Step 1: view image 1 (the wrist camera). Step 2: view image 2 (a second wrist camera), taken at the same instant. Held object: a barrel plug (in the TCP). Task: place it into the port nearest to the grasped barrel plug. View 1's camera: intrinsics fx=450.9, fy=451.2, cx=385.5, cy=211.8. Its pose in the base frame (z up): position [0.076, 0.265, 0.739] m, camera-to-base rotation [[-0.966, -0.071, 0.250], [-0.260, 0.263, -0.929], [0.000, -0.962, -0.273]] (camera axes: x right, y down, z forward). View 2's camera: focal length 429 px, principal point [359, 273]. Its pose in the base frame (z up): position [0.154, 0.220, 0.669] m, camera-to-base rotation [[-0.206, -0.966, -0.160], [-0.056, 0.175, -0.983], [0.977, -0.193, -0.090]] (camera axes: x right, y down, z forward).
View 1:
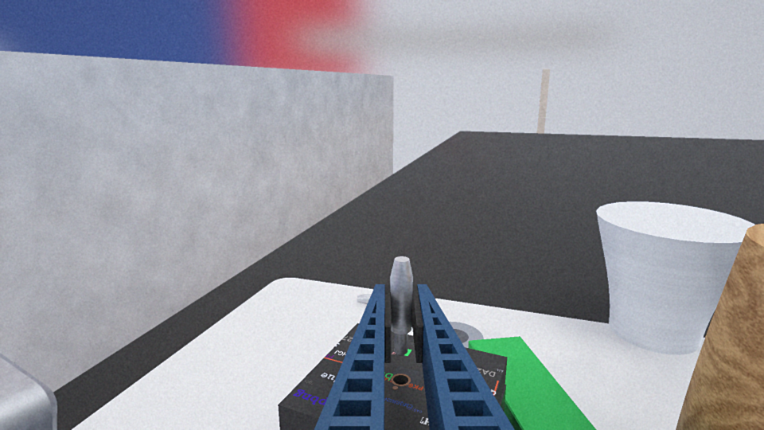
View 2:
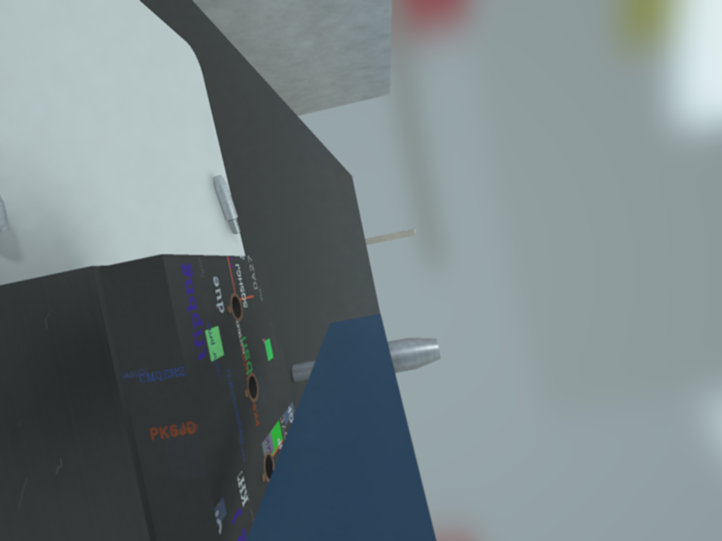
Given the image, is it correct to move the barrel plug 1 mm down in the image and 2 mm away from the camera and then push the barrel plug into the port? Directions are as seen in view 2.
Not yet. That move goes the wrong way. Shift the barrel plug 1 mm down in the image and 2 mm towards the camera. Then push it straight in.
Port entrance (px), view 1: [400, 379]
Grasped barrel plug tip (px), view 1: [400, 352]
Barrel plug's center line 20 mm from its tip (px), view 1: [401, 307]
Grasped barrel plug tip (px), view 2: [292, 374]
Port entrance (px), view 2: [252, 387]
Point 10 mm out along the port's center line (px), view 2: [288, 380]
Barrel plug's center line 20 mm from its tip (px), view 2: [363, 362]
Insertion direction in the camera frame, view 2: [-0.98, 0.19, 0.09]
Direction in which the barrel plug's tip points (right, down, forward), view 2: [-0.98, 0.19, 0.09]
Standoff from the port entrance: 11 mm
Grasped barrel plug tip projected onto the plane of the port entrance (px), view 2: [254, 381]
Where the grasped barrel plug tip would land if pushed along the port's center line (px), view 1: [400, 376]

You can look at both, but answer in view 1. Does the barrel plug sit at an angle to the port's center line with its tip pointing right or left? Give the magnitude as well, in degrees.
0 deg
